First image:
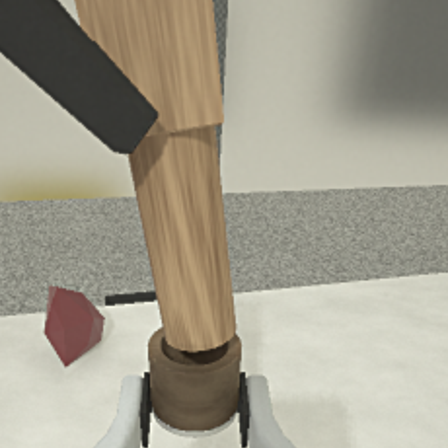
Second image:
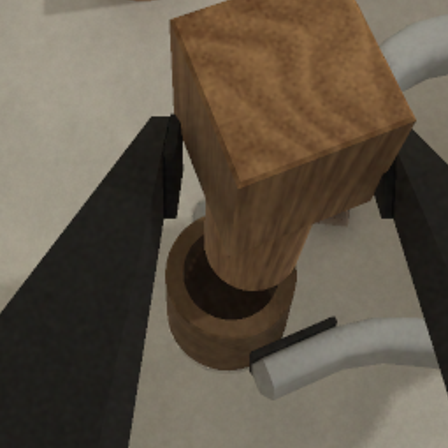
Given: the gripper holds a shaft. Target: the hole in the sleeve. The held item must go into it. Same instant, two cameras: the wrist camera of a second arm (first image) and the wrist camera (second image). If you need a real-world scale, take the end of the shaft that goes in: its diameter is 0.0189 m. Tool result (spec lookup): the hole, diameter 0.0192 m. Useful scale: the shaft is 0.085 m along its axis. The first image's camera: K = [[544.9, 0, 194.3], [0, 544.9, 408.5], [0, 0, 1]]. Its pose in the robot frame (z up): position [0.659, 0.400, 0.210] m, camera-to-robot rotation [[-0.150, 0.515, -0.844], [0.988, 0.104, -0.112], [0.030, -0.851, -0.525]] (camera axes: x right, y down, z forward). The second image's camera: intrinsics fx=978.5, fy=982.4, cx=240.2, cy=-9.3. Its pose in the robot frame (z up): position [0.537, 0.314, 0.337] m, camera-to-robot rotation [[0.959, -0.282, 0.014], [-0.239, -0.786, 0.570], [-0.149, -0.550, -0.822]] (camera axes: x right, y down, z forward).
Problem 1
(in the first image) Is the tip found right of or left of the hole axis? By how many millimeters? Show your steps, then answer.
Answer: Tip at (200, 330), hole at (194, 344)
Gap along the axis ≈ 7.8 mm
Pushed straight in, it lands at (200, 354)
Its miss has a component of 5.5 px right
Scale that way ≈ 3.64 px/mm
Offset = 5.5 / 3.64 = 1.5 mm
=> 1.5 mm right

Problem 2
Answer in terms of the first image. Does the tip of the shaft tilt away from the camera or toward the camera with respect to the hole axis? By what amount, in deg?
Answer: 3° toward

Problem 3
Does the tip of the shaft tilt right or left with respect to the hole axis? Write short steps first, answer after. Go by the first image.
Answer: Tip at (200, 330)
50 mm back along its center line: (167, 121)
If it were straight, that would be at (202, 122)
The difference has a component of 34.6 px left
At about 4.97 px/mm, that's 34.6 / 4.97 = 7.0 mm
Its rear end leans asin(7.0 / 50) = 8° that way, so its tip points right
=> Right

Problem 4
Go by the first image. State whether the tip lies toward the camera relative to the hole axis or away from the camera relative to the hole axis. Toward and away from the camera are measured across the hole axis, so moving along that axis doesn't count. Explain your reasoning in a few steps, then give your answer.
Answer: The first image: tip at (200, 330), hole at (194, 344)
The second image: tip at (252, 241), hole at (231, 271)
Let g be the gap along the axis, d the offset away from the first image's camera, and s the offset to the right in the first image
s ≈ 1.5 mm
In the first image it looks 3.4 mm out along the axis: 0.81 g + 0.59 d = 3.4
In the second image it looks 3.6 mm across the axis (right is positive): -0.89 d - 0.46 s = 3.6
Solving: g = 7.7 mm, d = -4.8 mm
=> Toward
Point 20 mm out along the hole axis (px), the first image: (194, 279)
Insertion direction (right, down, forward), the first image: [0.00, 0.73, 0.68]
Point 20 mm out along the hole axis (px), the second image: (235, 231)
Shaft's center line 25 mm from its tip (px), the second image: (260, 205)
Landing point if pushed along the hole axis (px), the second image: (250, 256)

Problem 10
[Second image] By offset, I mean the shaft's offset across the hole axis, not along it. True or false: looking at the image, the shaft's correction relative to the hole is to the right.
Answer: False
